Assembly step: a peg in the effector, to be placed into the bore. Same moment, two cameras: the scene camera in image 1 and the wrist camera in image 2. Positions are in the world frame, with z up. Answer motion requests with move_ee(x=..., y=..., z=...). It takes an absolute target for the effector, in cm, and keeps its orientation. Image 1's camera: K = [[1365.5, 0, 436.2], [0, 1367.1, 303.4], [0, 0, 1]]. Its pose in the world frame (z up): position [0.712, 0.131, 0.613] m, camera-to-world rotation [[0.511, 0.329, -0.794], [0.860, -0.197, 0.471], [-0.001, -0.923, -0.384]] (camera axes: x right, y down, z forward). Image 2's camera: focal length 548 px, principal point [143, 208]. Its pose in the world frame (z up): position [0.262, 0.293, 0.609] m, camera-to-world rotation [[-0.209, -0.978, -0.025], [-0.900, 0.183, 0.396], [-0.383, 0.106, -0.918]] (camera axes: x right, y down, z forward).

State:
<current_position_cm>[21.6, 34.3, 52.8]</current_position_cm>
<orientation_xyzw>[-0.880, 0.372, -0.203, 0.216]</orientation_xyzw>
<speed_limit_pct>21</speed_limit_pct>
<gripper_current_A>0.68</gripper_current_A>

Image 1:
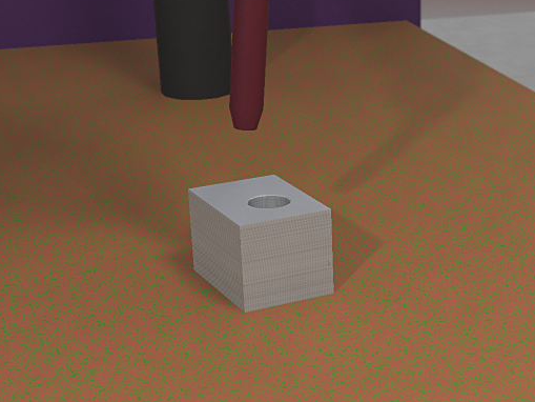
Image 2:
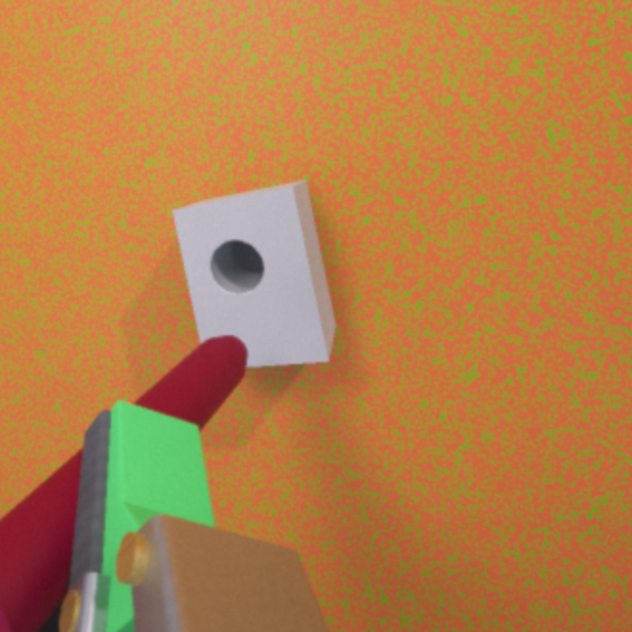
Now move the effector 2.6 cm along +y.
move_ee(x=21.6, y=36.9, z=52.8)
